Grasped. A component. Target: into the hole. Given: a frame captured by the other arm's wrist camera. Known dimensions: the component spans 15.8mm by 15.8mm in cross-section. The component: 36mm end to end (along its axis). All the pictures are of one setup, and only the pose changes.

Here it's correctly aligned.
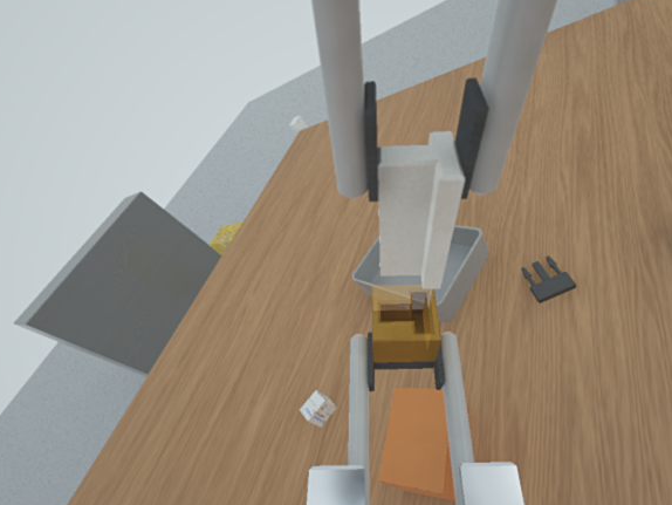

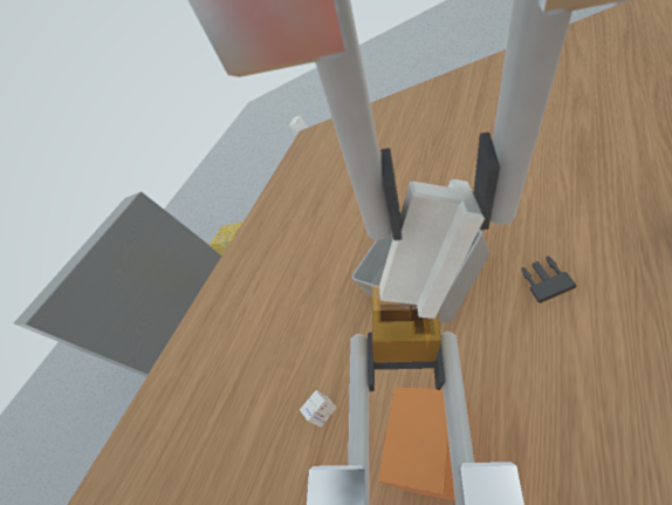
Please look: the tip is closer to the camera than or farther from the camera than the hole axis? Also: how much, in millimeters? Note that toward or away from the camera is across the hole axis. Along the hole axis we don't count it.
Closer, 2.6 mm
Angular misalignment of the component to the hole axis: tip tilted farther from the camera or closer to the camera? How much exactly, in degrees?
Closer, 11 degrees
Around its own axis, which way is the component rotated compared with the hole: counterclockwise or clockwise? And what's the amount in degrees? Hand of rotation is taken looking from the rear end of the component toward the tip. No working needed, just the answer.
0 degrees

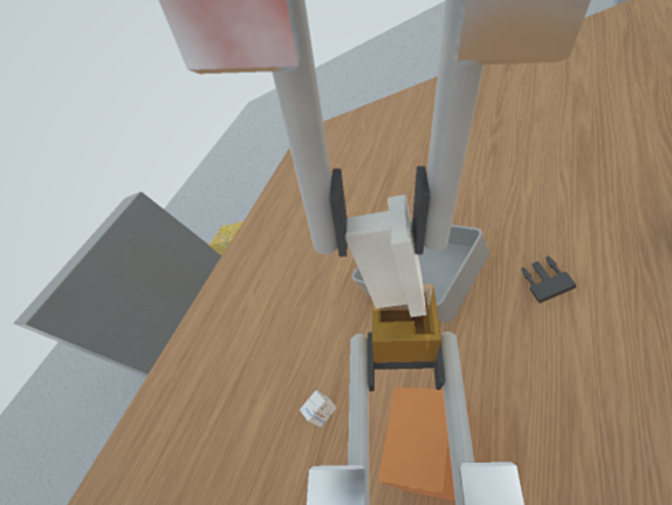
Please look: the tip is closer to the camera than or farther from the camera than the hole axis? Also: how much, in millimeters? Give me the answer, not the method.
Farther, 1.8 mm
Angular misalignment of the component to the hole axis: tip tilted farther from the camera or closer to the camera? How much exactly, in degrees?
Farther, 2 degrees
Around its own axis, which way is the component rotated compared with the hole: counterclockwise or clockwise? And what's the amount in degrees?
0 degrees
